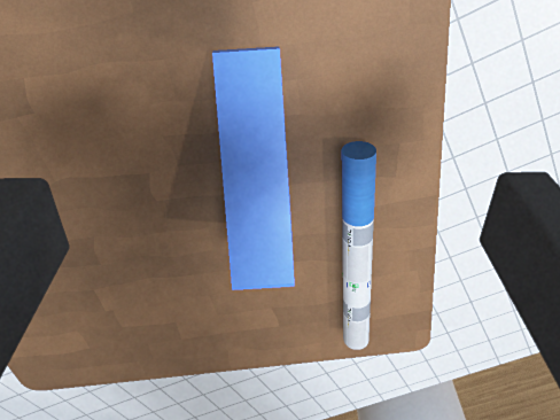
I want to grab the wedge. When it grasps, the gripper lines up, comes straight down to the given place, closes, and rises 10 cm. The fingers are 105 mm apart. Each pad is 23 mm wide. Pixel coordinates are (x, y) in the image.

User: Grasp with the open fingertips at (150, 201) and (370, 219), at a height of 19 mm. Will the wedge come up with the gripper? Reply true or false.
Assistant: true
